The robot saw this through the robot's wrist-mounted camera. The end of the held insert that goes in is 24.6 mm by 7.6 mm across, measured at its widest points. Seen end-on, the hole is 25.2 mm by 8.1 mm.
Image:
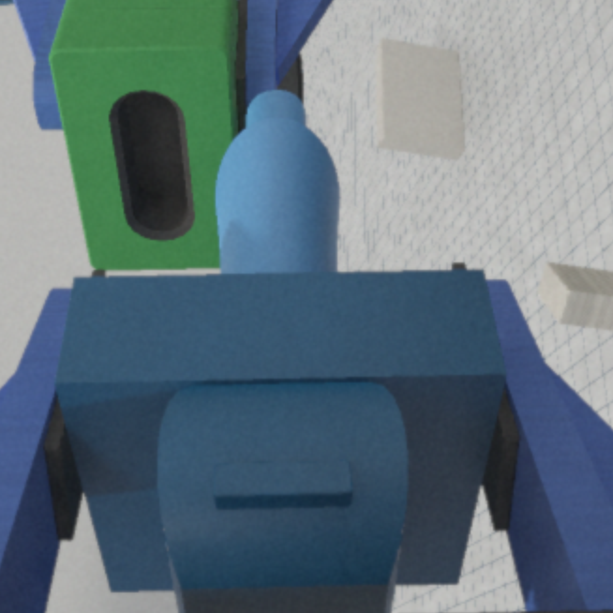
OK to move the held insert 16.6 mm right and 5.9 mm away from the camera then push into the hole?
Not yet. That move goes the wrong way. Swing the held insert's rear end 3° toward the camera, pivoting on its tip. Shift the held insert 16.6 mm left and 5.9 mm away from the camera. Then guide it straight in.
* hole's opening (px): (153, 170)
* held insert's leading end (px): (277, 158)
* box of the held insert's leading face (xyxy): [248, 90, 304, 219]
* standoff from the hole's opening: 2.7 mm
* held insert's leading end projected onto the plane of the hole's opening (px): (277, 145)
